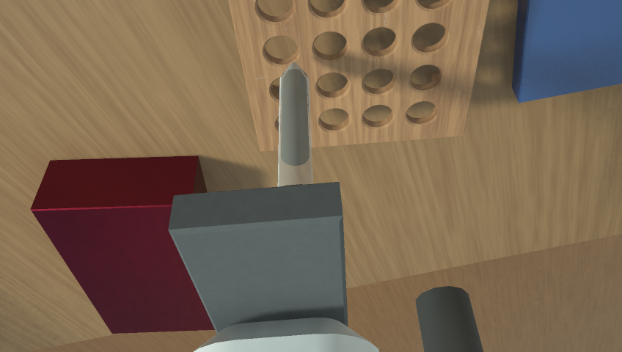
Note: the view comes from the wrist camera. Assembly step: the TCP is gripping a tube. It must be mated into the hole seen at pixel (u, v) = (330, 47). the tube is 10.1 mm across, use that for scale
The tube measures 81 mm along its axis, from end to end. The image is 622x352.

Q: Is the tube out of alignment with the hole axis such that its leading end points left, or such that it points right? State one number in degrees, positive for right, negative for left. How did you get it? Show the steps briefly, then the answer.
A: Leading end at (294, 64)
50 mm back along its center line: (295, 167)
If it were straight, that would be at (296, 167)
The difference has a component of 1.3 px left
At about 3.38 px/mm, that's 1.3 / 3.38 = 0.4 mm
Its back end leans asin(0.4 / 50) = 0° that way
Answer: 0

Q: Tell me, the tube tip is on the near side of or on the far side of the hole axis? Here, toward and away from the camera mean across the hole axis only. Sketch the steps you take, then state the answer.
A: Leading end at (294, 64), hole at (330, 47)
Gap along the axis ≈ 7.2 mm
Pushed straight in, it lands at (293, 52)
Its miss has a component of 2.8 px to the far side
Scale that way ≈ 2.3 px/mm
Offset = 2.8 / 2.3 = 1.2 mm
Answer: far side
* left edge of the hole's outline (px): (313, 48)
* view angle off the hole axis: 35 deg
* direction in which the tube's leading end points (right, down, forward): [-0.03, -0.75, 0.66]
